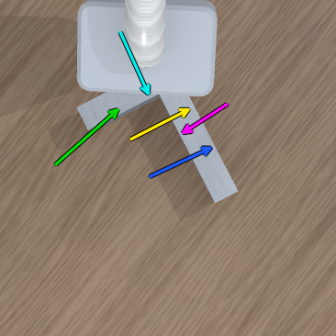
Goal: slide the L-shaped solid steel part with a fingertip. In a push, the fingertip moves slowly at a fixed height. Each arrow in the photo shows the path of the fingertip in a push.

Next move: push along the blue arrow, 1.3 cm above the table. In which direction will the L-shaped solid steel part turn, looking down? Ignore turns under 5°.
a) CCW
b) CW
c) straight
a

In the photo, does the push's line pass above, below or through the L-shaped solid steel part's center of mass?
Below it

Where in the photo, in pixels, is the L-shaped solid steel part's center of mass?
(166, 121)

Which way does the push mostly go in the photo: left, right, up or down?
right
